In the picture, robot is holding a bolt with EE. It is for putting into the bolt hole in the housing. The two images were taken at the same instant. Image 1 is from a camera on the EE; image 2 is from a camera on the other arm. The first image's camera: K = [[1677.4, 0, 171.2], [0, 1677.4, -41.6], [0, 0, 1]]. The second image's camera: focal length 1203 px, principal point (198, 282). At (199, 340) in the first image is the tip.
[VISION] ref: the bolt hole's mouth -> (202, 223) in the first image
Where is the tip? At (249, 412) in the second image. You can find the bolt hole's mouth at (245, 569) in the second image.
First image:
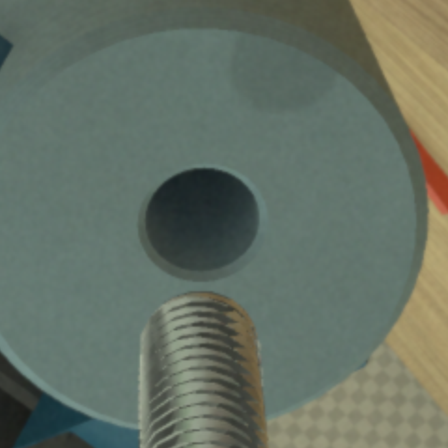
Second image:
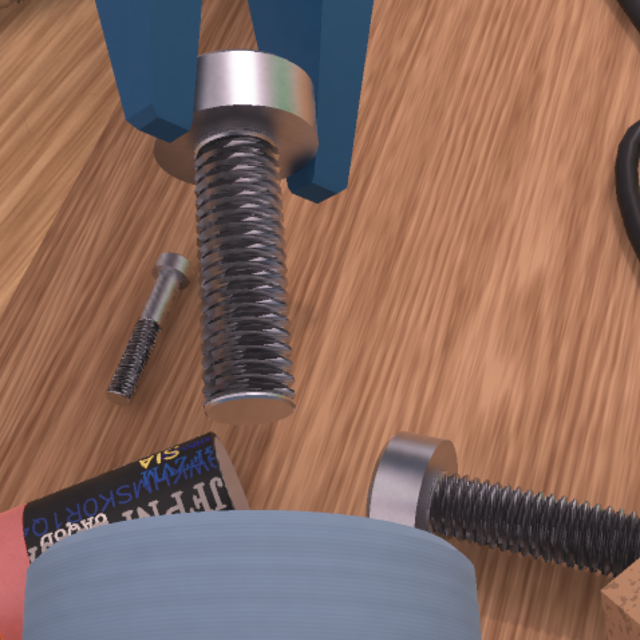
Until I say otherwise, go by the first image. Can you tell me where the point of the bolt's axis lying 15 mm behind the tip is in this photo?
(202, 428)

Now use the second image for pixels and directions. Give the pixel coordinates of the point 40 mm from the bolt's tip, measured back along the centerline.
(235, 136)

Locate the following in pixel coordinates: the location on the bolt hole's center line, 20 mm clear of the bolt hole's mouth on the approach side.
(242, 413)

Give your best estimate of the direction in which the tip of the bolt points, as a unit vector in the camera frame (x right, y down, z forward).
[0.03, 0.91, -0.41]

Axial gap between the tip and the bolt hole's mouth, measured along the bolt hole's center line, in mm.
19 mm

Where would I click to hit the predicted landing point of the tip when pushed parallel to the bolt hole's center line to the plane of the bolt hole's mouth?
(252, 562)

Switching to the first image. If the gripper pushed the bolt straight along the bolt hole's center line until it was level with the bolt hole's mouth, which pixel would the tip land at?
(188, 250)

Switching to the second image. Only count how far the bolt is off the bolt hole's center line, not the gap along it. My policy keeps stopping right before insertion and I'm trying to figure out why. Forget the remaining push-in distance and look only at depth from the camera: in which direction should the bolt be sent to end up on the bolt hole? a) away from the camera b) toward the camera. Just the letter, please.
a

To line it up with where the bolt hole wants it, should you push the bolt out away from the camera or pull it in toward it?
Push out

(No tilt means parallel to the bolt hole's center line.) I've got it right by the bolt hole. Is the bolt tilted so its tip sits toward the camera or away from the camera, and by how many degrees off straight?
Tip away from the camera, 2°

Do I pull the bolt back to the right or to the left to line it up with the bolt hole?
left

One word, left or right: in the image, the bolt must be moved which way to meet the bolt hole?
left

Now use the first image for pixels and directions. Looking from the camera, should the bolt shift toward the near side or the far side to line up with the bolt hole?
Near side

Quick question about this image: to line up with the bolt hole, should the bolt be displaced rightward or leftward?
It should be displaced rightward.

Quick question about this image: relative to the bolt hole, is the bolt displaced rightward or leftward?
It's displaced leftward.
